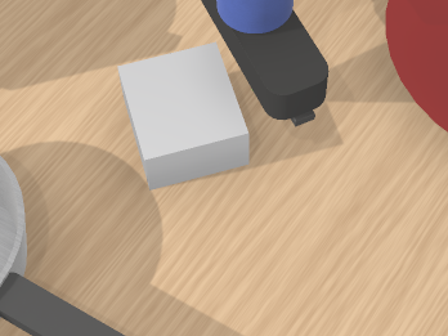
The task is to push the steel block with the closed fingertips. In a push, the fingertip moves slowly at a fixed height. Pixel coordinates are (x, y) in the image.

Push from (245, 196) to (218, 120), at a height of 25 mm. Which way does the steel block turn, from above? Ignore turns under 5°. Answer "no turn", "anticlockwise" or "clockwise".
anticlockwise
